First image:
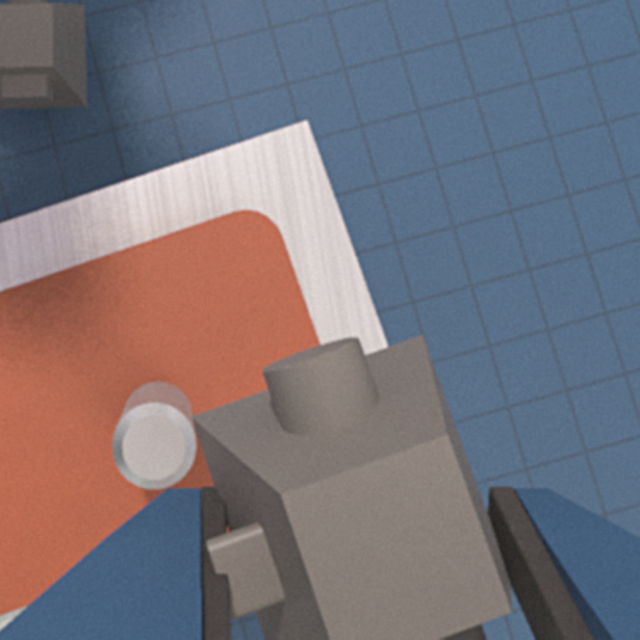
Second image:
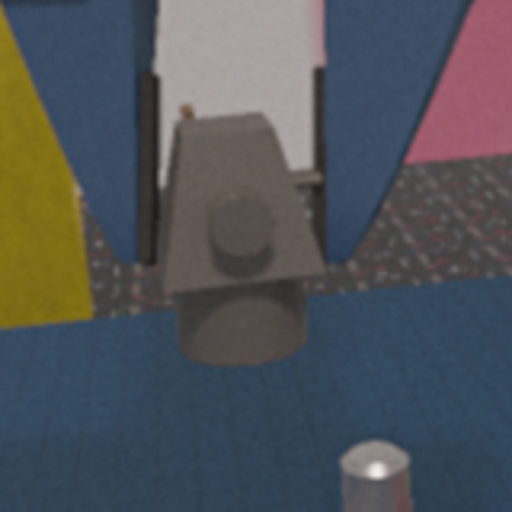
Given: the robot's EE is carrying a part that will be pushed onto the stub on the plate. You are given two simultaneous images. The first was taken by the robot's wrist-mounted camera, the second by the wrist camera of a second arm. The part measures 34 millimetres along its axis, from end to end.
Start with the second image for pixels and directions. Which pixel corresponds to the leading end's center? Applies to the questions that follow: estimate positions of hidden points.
(243, 342)

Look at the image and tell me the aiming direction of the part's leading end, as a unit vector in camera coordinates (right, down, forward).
[0.07, 0.97, 0.25]

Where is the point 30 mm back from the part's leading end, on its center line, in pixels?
(226, 152)

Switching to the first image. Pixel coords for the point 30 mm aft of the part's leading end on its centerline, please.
(384, 539)

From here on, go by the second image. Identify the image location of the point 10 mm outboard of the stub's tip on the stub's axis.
(370, 393)

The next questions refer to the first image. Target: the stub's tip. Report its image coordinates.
(153, 447)

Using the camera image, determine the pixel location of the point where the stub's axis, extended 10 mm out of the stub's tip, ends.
(152, 460)

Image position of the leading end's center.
(329, 472)

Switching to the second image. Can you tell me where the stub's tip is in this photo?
(373, 453)

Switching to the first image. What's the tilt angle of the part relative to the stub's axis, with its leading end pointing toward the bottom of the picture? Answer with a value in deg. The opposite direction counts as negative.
0.0

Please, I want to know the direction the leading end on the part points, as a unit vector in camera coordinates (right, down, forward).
[-0.02, 0.14, 0.99]

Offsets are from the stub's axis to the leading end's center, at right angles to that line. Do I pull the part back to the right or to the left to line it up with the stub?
left

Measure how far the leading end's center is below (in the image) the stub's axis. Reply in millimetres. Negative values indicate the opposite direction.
-0.1

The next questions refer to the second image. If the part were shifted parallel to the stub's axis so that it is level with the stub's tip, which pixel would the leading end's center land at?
(253, 453)

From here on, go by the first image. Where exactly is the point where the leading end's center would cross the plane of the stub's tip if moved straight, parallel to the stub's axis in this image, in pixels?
(307, 445)
